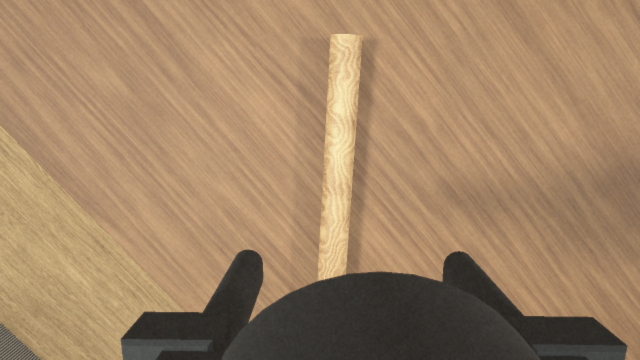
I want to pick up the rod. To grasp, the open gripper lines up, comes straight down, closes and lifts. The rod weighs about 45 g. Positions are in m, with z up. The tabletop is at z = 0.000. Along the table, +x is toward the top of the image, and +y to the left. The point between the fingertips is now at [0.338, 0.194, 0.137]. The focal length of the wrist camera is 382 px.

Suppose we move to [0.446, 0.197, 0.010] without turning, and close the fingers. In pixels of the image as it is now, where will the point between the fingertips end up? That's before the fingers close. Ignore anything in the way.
[338, 34]

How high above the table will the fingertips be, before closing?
0.010 m

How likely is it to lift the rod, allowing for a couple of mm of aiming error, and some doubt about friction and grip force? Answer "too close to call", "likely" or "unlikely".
likely

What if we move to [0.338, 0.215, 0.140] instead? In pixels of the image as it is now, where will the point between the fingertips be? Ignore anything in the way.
[299, 272]

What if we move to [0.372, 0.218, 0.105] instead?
[296, 168]
